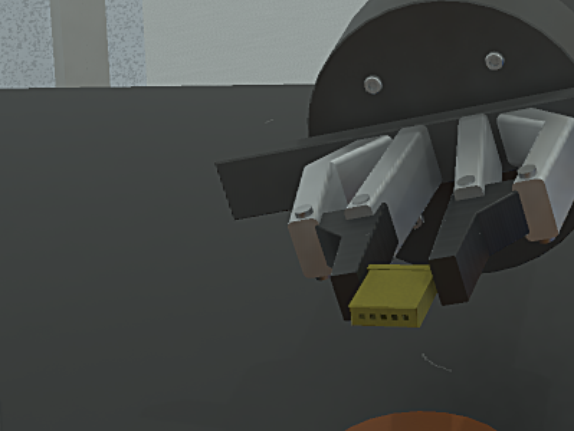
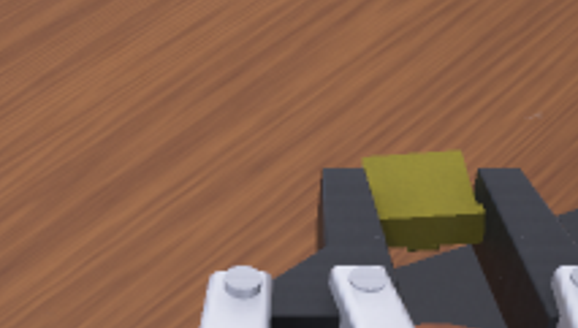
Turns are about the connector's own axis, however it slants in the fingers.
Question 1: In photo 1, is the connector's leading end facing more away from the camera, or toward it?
Toward

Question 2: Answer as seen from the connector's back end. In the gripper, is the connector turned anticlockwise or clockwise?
Anticlockwise

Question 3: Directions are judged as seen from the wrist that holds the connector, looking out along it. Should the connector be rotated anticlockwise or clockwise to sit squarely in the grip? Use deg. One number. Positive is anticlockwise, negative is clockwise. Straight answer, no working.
-8
